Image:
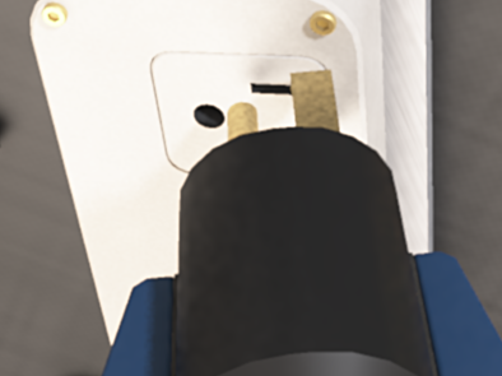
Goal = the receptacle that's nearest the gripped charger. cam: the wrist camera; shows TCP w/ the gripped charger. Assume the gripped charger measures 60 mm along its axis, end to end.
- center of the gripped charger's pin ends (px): (279, 107)
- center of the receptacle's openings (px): (244, 117)
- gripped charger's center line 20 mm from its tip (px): (287, 200)
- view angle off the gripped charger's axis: 40.8°
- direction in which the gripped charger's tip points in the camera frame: [-0.06, -0.58, 0.82]
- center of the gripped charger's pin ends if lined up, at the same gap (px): (239, 134)
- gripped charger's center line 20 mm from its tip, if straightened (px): (256, 200)
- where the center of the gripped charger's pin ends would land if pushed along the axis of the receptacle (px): (283, 91)

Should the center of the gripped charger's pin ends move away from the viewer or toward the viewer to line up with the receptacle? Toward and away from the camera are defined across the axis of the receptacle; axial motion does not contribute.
away

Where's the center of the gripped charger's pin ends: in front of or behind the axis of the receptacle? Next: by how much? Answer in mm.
7.6 mm in front

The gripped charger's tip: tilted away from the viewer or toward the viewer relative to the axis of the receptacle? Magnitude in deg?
3.4° away

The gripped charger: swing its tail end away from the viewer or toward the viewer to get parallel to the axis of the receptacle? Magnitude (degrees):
3.4° away

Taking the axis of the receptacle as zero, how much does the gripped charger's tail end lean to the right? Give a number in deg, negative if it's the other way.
12.2

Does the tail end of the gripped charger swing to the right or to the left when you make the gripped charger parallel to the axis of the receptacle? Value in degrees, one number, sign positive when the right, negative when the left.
-12.2
